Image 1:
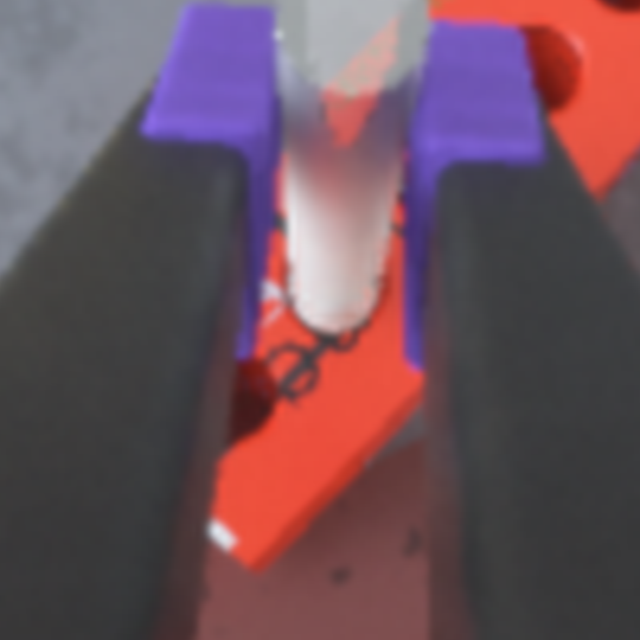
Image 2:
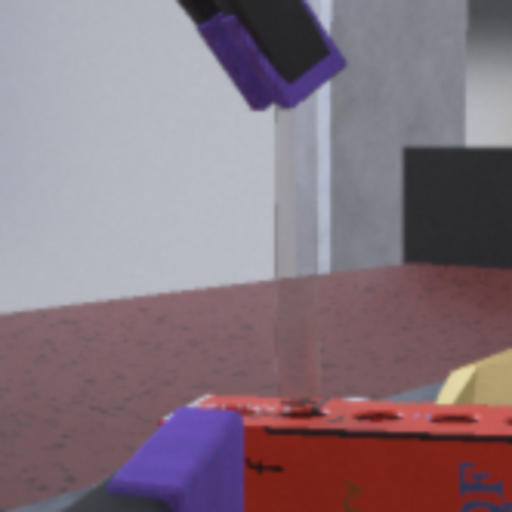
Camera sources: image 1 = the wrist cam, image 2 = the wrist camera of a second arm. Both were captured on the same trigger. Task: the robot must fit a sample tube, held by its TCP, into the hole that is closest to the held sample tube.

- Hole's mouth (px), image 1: (333, 282)
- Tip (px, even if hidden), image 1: (334, 290)
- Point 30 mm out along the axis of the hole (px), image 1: (337, 225)
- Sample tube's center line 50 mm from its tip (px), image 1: (341, 183)
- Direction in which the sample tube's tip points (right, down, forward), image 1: [-0.07, 0.39, 0.92]
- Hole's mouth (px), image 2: (304, 413)
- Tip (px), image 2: (298, 403)
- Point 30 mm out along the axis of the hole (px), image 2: (301, 275)
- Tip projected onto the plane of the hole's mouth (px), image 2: (299, 413)
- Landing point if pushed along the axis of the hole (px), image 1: (334, 294)
